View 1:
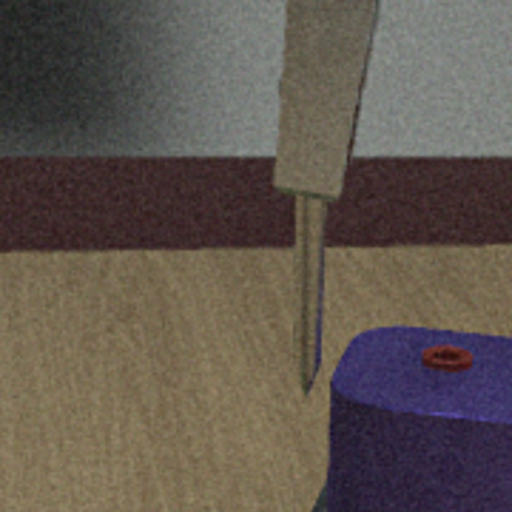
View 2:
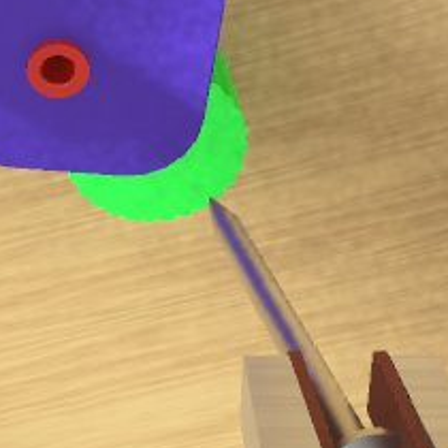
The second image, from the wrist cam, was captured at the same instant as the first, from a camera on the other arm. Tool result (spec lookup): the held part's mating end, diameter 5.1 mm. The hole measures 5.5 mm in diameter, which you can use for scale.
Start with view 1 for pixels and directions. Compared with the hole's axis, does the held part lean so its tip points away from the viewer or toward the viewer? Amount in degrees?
11° away
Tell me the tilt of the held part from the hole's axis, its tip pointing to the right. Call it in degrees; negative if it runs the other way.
-1
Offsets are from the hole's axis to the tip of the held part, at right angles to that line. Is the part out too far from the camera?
No
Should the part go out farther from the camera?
Yes
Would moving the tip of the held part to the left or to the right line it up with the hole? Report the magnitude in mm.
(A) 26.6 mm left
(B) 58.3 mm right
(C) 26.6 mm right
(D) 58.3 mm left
C
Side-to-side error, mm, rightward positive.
-26.6 mm
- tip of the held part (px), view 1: (306, 395)
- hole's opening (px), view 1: (447, 355)
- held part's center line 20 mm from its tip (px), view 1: (308, 297)
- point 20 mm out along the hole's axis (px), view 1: (455, 254)
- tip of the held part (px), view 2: (210, 198)
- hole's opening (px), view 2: (58, 71)
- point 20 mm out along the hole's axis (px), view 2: (59, 141)
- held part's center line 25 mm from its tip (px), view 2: (266, 296)
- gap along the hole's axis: 0.2 mm
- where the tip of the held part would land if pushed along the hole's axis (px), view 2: (210, 197)
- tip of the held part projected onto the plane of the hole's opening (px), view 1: (306, 397)
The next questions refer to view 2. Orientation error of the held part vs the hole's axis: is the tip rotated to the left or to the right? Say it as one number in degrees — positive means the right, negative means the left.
-11
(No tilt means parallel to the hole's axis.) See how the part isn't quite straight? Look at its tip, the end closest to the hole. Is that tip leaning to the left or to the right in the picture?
Left
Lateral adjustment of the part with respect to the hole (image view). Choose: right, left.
Left
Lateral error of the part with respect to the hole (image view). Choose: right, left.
Right
